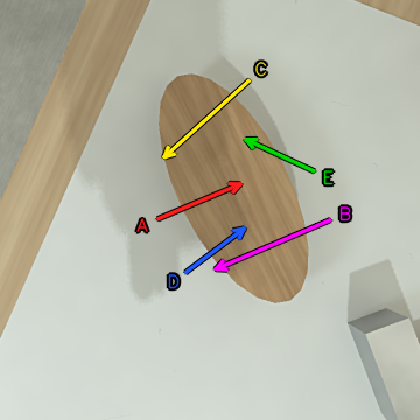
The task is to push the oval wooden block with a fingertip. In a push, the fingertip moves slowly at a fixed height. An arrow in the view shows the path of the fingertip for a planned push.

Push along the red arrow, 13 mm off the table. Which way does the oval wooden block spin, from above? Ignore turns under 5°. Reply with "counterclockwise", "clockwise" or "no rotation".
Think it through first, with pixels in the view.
The push goes from (158, 218) to (240, 184).
In the view, it goes mostly right.
The center of mass is at (231, 188).
The push's line passes through the center of mass.
Pushing right, through the center of mass, slides it with almost no turn.
Answer: no rotation
